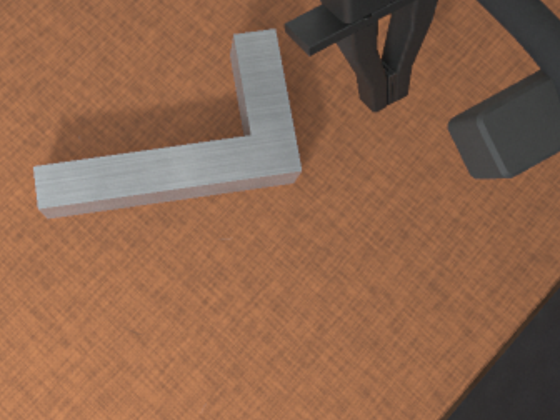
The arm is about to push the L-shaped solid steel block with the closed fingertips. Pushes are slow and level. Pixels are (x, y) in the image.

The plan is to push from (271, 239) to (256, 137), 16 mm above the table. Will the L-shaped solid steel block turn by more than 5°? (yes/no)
yes
